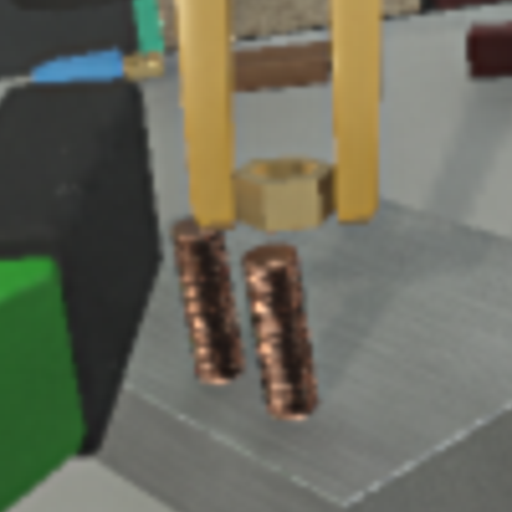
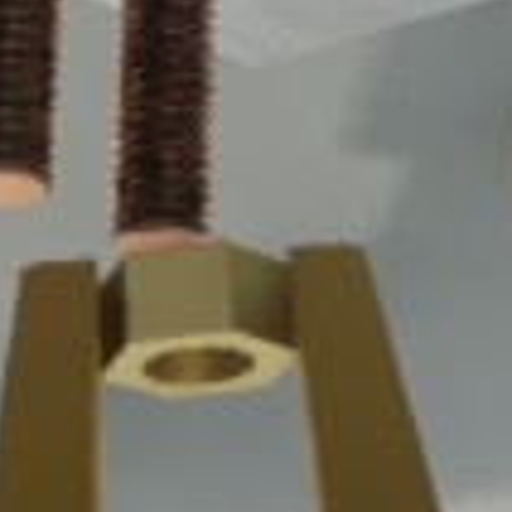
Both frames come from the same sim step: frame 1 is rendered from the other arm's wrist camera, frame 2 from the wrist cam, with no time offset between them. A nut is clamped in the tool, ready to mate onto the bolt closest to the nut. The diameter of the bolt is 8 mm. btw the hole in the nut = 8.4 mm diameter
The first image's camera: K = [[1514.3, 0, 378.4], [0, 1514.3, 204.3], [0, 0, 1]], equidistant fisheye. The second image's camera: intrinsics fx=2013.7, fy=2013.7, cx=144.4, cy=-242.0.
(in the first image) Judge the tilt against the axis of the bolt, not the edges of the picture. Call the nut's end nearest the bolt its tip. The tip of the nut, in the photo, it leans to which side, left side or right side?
left

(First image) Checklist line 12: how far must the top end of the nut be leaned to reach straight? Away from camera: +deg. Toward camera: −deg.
-5°

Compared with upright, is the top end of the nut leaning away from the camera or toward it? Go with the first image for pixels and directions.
away

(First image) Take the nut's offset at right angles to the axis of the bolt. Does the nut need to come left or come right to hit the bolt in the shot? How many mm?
Left, 3 mm

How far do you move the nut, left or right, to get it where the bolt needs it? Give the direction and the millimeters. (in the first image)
3 mm left

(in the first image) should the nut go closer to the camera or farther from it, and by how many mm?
closer to the camera, 4 mm

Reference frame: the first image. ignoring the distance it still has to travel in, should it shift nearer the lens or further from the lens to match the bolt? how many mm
nearer the lens, 4 mm
